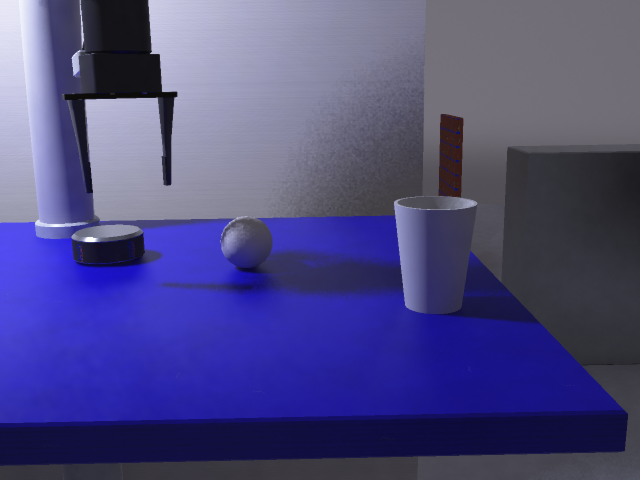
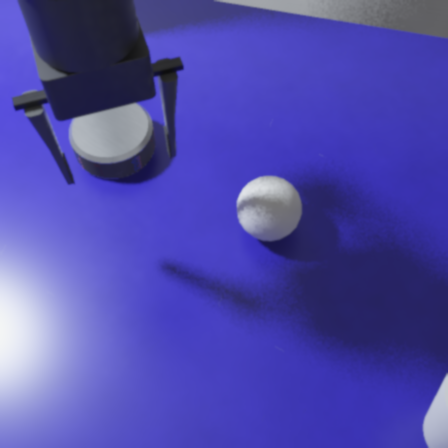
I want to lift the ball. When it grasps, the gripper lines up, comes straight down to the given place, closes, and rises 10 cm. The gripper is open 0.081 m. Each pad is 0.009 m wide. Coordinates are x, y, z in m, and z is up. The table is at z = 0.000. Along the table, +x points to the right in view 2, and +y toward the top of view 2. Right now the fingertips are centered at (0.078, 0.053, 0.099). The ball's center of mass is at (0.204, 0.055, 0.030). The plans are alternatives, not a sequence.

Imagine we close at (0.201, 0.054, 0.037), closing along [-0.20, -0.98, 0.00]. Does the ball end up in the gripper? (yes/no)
yes

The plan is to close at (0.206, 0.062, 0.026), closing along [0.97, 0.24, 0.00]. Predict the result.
It's held firmly, and lifts cleanly.

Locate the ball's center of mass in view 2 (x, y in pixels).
(269, 208)

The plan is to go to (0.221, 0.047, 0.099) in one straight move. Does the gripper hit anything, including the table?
No

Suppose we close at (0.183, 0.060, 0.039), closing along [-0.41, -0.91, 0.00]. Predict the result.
It slips out of the fingers as they lift.

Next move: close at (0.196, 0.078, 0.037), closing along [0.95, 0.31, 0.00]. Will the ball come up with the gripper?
No

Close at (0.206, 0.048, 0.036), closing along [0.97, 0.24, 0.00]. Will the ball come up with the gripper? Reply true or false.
true
